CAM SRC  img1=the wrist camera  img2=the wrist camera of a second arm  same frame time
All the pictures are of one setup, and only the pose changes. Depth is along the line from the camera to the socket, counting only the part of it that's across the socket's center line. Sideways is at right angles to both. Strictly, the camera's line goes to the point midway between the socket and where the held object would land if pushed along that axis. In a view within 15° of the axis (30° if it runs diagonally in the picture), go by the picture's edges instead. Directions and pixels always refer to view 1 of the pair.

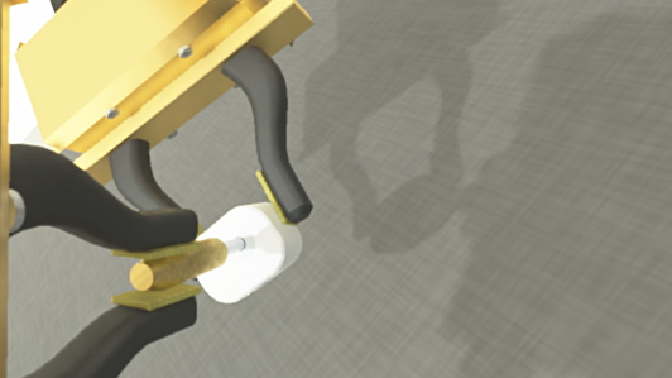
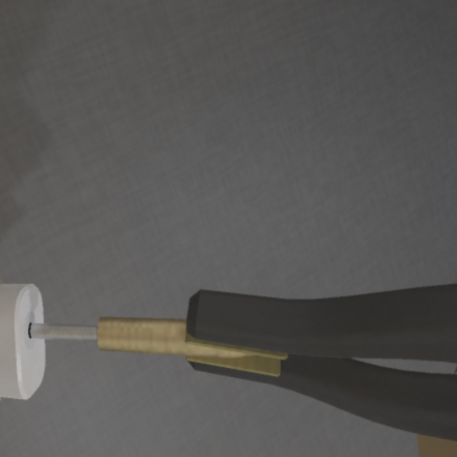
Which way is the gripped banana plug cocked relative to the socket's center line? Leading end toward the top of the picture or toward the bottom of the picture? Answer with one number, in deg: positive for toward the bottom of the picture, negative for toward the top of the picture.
0
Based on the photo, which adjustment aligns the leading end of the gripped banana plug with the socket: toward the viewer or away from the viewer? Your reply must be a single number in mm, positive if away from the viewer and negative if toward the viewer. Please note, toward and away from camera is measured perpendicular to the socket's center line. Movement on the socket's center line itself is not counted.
0.0
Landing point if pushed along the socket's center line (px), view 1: (238, 244)

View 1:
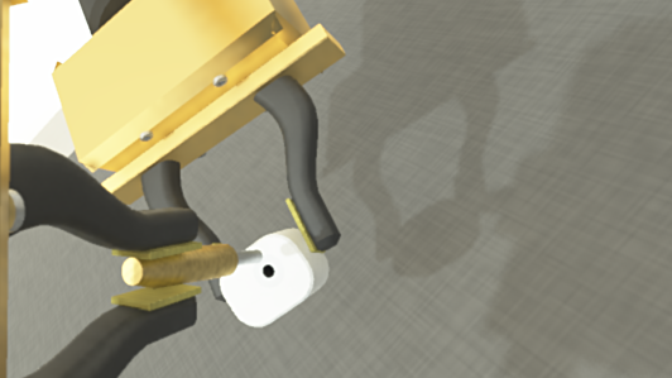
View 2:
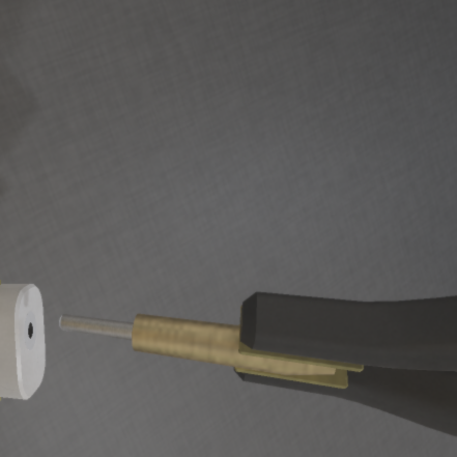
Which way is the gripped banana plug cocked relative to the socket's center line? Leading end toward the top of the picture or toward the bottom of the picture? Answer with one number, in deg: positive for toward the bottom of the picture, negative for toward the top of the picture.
7
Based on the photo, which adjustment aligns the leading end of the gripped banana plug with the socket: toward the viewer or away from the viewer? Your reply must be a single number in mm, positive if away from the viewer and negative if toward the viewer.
2.8
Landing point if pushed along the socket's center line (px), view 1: (269, 251)

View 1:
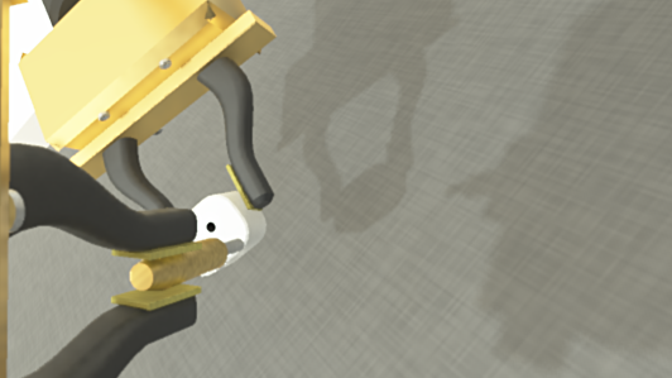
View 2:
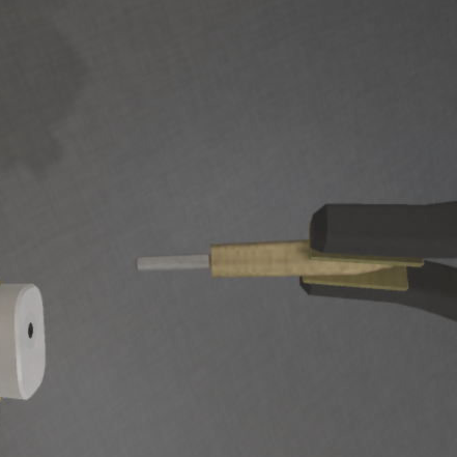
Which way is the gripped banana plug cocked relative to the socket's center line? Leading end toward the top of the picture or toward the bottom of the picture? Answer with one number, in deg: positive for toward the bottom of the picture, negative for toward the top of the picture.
2
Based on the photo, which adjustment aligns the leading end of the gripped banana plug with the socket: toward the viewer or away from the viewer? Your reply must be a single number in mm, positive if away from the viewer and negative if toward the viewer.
18.9
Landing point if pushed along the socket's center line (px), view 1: (267, 231)

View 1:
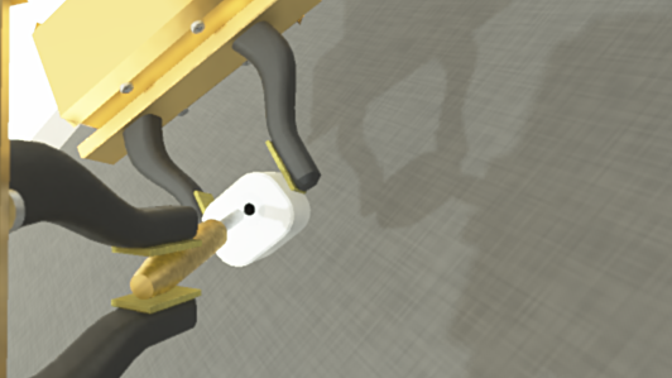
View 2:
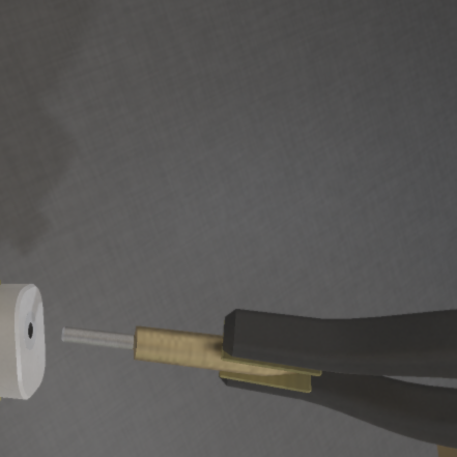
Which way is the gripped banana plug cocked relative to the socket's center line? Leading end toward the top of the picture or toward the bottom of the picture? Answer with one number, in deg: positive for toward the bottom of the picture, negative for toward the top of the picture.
-11
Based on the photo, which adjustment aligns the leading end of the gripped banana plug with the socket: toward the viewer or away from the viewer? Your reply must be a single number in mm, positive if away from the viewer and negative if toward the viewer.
-0.3
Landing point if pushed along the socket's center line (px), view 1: (249, 212)
